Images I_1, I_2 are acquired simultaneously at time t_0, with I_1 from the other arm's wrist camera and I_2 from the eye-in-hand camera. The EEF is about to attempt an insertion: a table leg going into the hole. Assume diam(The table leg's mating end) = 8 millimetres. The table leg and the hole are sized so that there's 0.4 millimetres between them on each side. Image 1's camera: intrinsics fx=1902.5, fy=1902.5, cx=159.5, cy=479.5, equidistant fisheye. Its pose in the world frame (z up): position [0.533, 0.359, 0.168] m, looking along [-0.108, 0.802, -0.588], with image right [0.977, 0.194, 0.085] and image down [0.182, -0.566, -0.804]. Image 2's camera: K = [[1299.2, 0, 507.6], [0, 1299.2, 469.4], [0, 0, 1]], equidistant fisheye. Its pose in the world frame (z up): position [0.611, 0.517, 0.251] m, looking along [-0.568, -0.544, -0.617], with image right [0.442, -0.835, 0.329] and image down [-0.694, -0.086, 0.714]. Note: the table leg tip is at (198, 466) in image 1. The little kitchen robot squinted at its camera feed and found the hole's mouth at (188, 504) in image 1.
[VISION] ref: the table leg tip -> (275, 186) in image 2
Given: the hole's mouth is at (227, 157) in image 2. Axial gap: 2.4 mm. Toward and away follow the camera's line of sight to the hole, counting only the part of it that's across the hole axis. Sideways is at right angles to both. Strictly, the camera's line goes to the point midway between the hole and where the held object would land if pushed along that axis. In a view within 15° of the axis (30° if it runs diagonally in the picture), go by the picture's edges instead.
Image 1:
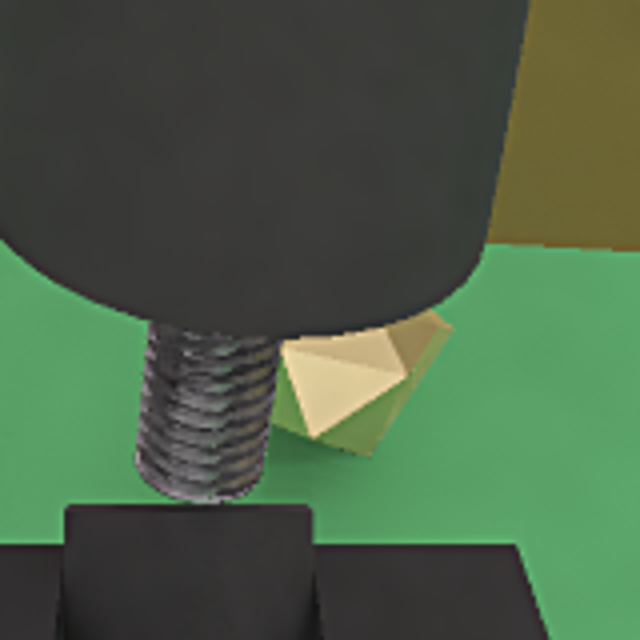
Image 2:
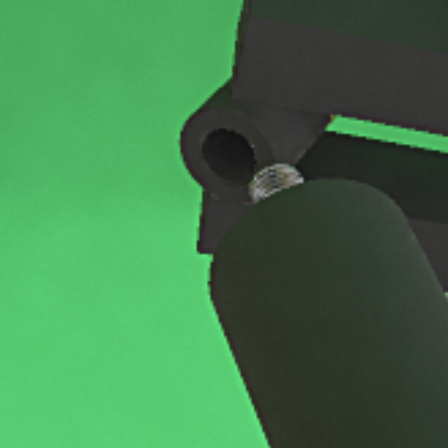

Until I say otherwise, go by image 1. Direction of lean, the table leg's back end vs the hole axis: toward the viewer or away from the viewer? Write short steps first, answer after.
If it were straight, the table leg would be seen about 91° from end-on
It's seen about 52° from end-on
Its back end leans 91 - 52 = 39° toward the viewer, so its tip points away from the viewer
Final answer: toward
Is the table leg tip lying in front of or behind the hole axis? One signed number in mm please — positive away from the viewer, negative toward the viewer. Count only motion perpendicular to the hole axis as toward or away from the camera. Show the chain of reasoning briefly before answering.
Image 1: tip at (198, 466), hole at (188, 504)
Image 2: tip at (275, 186), hole at (227, 157)
Let g be the gap along the axis, d the offset away from image 1's camera, and s the offset to the right in image 1
s ≈ 0.6 mm
In image 1 it looks 2.3 mm out along the axis: 1.0 g + 0.01 d = 2.3
In image 2 it looks 7.8 mm across the axis (right is positive): -0.91 d - 0.42 s = 7.8
Solving: g = 2.4 mm, d = -8.8 mm
Final answer: -8.8
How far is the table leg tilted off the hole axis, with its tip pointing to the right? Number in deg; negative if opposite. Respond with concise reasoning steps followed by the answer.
Tip at (198, 466)
20 mm back along its center line: (236, 177)
If it were straight, that would be at (197, 136)
The difference has a component of 35.6 px to the right
At about 17.45 px/mm, that's 35.6 / 17.45 = 2.0 mm
Its back end leans asin(2.0 / 20) = 6° that way, so its tip points to the left
Final answer: -6
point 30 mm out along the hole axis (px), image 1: (188, 48)
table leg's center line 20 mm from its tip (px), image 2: (313, 271)
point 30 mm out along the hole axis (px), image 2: (122, 270)
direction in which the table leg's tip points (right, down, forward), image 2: [-0.38, -0.71, 0.60]
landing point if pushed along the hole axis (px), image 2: (282, 178)
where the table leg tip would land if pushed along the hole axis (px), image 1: (198, 506)
